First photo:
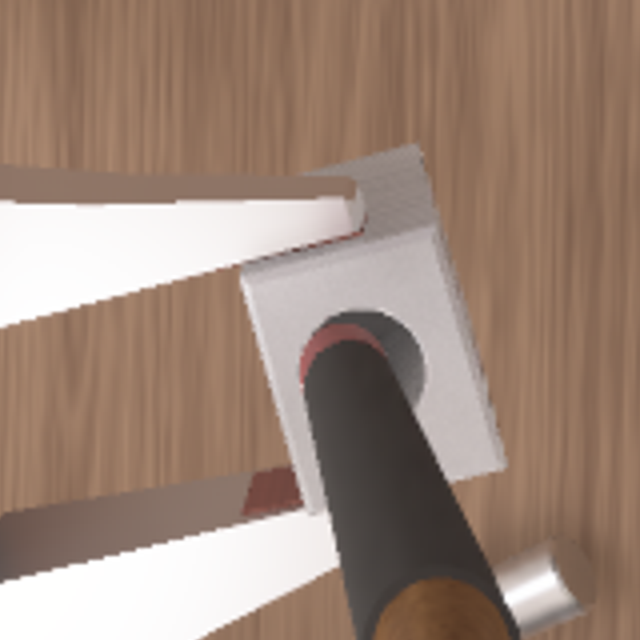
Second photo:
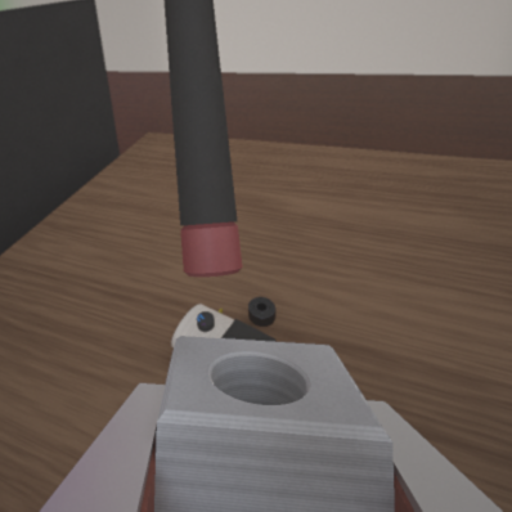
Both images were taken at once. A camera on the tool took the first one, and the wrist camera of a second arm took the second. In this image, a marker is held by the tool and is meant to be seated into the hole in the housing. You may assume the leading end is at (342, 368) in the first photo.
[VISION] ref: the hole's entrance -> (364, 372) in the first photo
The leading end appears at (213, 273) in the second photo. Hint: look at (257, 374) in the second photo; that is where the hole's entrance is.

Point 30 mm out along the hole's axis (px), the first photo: (366, 455)
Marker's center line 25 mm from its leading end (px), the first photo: (359, 416)
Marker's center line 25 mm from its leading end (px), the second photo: (204, 172)
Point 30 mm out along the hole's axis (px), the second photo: (258, 246)
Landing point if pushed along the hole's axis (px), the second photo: (211, 372)
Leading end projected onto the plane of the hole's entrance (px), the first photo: (343, 314)
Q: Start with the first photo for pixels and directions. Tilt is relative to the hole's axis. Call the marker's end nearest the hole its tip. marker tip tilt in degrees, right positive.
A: -6
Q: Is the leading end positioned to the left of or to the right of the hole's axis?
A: Left
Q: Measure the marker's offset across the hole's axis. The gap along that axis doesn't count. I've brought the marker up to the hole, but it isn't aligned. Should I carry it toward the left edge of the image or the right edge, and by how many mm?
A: The right edge, 3.7 mm
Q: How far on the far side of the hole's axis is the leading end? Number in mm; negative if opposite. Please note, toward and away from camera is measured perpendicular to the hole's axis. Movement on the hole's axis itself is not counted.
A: -10.5
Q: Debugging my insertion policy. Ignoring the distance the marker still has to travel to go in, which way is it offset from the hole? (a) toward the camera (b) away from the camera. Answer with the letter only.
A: a
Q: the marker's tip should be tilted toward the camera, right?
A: yes
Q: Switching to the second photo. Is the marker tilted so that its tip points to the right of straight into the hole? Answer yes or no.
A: yes
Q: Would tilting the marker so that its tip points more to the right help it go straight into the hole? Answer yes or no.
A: no
